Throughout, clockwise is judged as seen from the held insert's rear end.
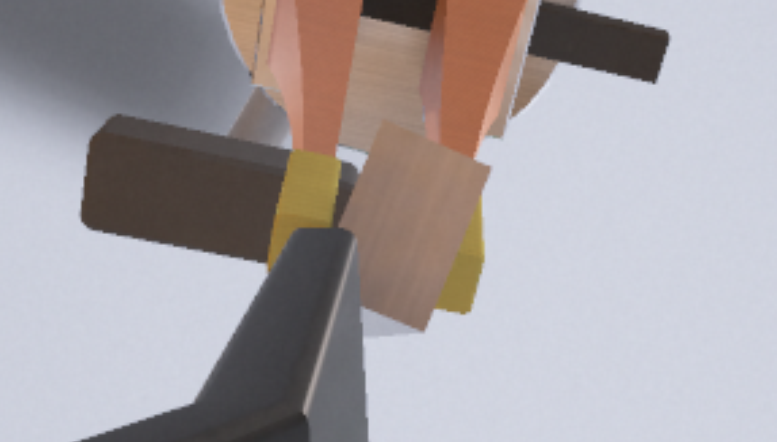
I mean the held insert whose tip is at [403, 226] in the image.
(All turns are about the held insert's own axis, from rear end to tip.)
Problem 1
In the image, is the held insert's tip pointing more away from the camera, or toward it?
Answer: toward
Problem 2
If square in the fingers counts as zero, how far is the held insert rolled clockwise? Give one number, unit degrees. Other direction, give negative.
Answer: -12
